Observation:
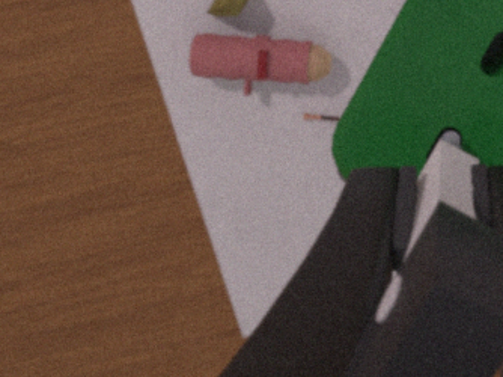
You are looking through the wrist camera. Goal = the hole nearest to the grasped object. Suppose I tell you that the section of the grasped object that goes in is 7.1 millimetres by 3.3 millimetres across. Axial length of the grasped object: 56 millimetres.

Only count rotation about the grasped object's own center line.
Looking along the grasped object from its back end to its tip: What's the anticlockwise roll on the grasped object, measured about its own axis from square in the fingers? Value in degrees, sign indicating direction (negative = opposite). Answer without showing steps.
-30
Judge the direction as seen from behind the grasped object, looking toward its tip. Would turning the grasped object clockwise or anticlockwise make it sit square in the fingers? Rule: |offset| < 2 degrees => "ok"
Anticlockwise
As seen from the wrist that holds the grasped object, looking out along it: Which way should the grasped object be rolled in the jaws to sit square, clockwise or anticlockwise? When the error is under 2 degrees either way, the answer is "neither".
Anticlockwise
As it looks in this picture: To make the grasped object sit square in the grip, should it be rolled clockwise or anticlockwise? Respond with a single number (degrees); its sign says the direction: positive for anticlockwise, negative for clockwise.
30
